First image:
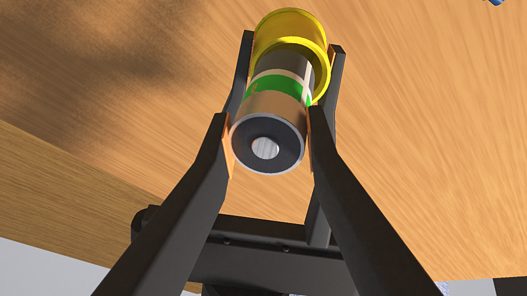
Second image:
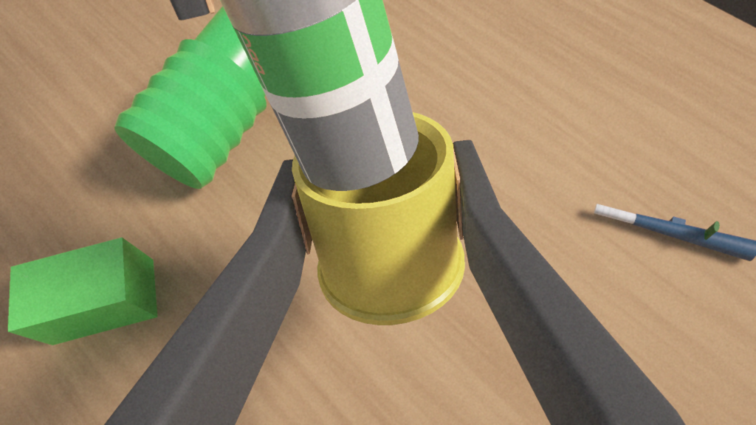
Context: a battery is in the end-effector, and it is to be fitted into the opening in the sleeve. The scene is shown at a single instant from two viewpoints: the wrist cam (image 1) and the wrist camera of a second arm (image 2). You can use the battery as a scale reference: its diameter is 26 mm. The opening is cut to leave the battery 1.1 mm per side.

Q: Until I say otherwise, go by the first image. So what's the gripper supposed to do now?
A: Swing the battery's back end 8 degrees to the right, pivoting on its tip. Shift the battery 2.4 mm to the right. Then slide it straight in.
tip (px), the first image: (284, 77)
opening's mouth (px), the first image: (290, 75)
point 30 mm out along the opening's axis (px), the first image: (292, 110)
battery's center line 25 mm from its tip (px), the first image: (276, 107)
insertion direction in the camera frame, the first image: [0.03, -0.59, 0.81]
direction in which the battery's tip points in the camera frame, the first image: [0.17, -0.60, 0.78]
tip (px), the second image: (359, 149)
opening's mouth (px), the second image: (371, 153)
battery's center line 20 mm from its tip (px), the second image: (329, 69)
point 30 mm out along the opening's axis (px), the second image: (348, 20)
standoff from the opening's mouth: 1.8 mm
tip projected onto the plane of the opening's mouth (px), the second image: (360, 155)
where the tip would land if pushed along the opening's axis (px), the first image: (284, 75)
